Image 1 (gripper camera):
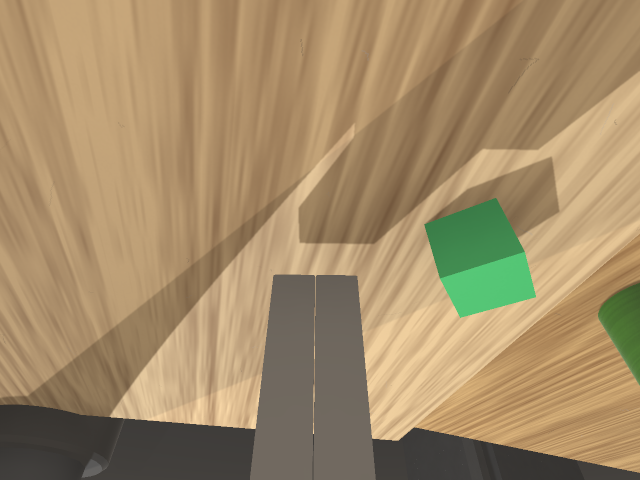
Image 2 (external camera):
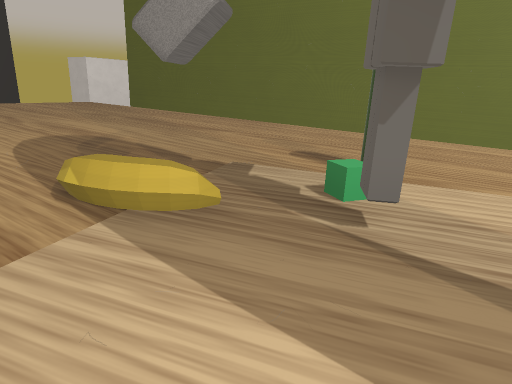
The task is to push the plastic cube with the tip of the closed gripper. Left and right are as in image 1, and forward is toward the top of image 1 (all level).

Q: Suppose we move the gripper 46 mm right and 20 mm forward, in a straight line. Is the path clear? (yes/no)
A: no

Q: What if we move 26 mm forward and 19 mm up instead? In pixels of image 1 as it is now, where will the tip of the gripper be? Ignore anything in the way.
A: (313, 282)

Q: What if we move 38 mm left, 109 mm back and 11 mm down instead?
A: (247, 395)
